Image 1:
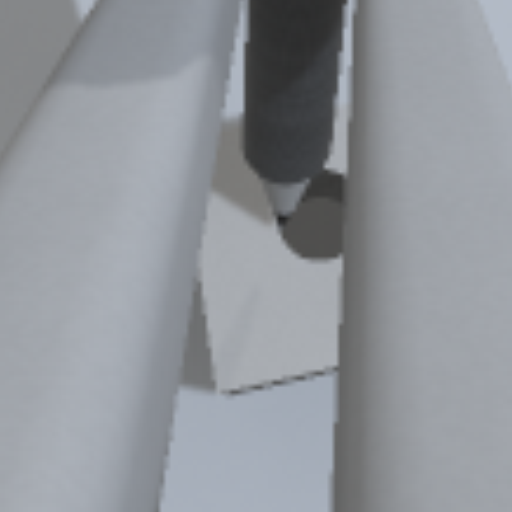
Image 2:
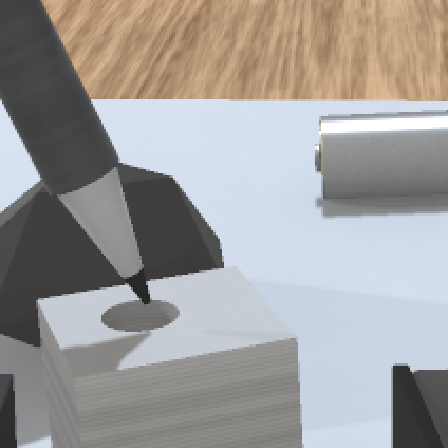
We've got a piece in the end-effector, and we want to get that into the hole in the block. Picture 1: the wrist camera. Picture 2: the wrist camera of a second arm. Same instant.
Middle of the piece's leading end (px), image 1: (281, 221)
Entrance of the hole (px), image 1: (320, 214)
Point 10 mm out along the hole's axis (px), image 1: (320, 206)
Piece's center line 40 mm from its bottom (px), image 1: (294, 33)
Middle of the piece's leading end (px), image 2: (147, 302)
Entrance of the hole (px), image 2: (140, 315)
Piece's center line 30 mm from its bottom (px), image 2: (41, 91)
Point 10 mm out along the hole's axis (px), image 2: (134, 242)
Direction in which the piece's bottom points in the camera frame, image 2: [0.42, 0.87, 0.25]
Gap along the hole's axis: 3 mm
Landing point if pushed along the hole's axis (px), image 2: (150, 328)
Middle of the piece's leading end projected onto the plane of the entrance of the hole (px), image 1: (282, 224)

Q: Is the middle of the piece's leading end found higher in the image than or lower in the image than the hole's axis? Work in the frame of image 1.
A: Lower

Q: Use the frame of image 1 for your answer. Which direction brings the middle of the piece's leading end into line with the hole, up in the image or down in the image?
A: Up

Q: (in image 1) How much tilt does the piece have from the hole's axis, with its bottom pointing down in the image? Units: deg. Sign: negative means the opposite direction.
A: 20.8

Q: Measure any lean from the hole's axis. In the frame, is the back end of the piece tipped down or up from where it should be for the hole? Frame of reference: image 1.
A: up
